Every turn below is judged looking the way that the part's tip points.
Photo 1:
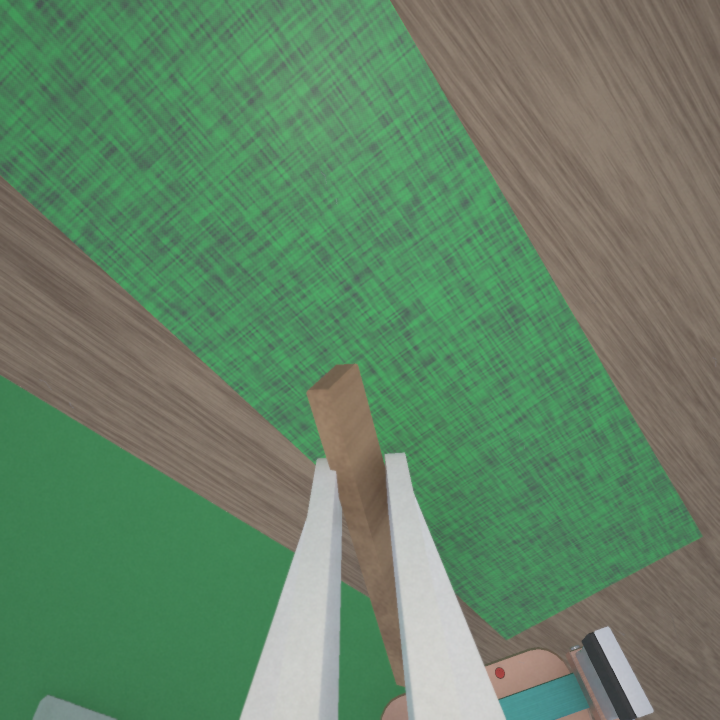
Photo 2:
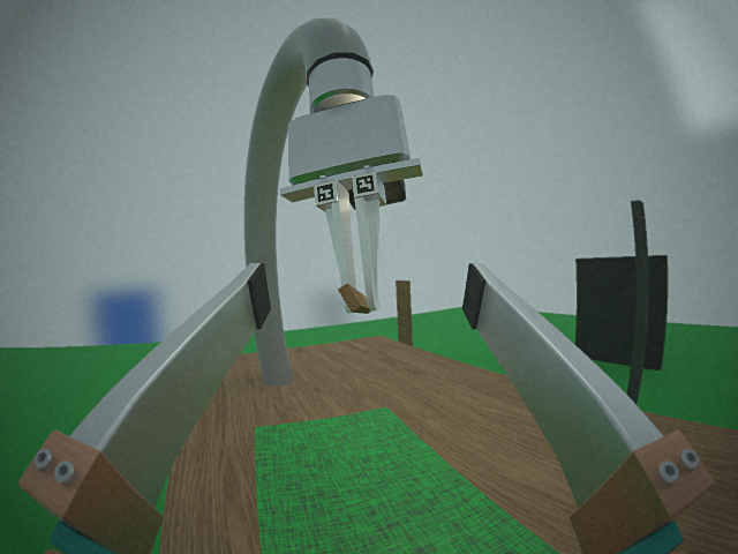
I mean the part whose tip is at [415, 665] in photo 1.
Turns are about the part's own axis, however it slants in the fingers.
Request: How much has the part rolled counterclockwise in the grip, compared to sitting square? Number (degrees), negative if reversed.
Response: -27
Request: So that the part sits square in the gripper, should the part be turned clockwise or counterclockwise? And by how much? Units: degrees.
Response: counterclockwise, 27°
